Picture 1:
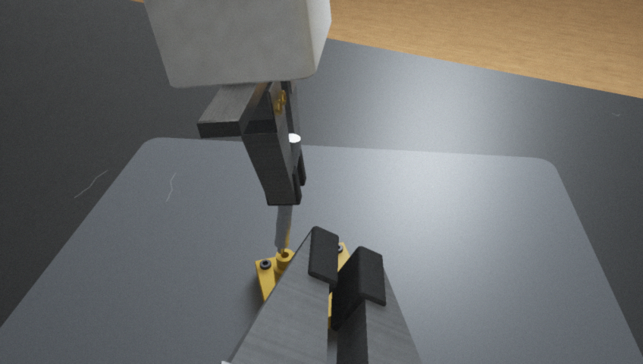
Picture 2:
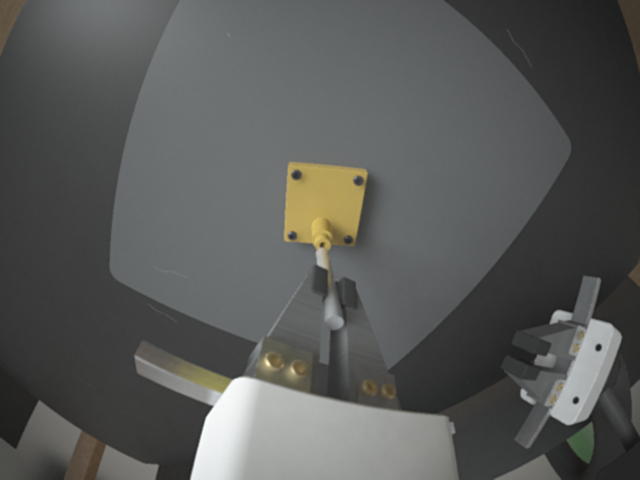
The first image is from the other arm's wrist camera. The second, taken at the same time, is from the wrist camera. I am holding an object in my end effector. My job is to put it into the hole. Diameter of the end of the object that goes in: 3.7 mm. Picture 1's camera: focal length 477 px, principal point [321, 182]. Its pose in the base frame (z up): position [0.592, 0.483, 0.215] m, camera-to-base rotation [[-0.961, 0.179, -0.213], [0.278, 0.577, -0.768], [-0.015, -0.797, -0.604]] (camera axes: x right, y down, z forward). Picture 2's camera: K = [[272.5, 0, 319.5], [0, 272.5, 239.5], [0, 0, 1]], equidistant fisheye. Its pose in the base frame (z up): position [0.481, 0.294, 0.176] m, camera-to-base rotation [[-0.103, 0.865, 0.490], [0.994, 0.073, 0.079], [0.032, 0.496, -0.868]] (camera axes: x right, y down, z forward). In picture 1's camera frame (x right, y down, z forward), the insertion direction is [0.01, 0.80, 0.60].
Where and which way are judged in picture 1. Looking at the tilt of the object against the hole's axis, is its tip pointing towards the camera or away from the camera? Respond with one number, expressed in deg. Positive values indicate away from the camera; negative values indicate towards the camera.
0

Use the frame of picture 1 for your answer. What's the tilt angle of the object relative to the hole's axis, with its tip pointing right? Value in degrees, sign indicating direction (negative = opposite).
-8

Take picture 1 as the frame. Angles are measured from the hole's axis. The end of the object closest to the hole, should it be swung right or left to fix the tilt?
It should be swung right.

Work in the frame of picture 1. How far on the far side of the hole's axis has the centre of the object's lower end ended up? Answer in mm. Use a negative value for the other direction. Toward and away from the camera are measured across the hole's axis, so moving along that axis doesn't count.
0

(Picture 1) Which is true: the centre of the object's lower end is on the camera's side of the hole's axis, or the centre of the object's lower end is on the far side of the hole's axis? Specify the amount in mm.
0 mm
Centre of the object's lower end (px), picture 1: [280, 252]
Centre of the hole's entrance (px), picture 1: [284, 255]
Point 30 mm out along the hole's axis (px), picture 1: [280, 211]
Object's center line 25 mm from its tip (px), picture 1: [284, 215]
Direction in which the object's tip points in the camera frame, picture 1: [-0.12, 0.80, 0.58]
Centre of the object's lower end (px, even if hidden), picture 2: [321, 249]
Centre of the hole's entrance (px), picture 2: [323, 245]
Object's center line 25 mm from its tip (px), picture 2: [325, 269]
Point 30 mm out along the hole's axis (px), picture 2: [325, 275]
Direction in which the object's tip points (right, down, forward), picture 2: [-0.07, -0.37, 0.93]
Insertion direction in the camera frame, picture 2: [-0.03, -0.50, 0.87]
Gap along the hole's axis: 2 mm
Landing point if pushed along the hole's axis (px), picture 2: [321, 247]
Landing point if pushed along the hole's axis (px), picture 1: [280, 254]
